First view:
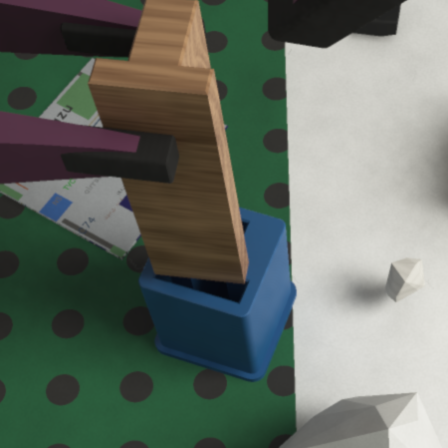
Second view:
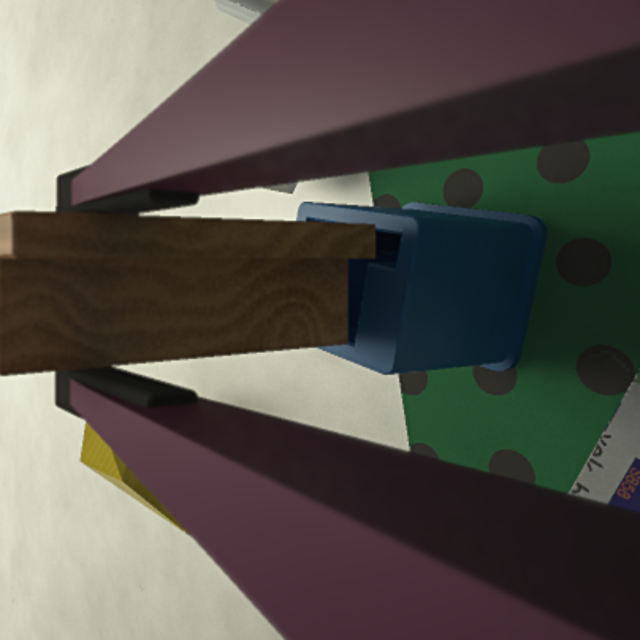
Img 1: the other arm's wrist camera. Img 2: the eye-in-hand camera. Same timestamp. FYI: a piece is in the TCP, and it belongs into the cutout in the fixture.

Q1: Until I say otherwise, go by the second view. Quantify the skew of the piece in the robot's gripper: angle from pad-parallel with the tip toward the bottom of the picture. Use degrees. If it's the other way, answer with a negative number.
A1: -1
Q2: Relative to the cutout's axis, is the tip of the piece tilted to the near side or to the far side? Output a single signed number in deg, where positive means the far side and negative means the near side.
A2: 1
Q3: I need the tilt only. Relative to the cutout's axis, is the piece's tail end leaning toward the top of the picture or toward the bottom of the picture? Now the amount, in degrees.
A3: 1 deg down
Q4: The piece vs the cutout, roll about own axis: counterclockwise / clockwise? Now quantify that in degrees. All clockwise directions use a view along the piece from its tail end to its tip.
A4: 11 deg counterclockwise
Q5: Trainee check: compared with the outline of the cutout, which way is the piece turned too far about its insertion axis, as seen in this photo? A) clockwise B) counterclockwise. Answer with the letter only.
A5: B
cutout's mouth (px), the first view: [212, 252]
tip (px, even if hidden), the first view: [208, 241]
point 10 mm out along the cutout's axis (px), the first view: [209, 235]
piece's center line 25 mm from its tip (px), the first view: [197, 194]
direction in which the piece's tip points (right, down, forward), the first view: [0.02, 0.44, 0.90]
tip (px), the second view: [327, 284]
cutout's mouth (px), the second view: [341, 282]
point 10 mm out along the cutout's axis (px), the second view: [311, 282]
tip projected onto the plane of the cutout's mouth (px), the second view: [343, 284]
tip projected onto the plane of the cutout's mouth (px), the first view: [210, 250]
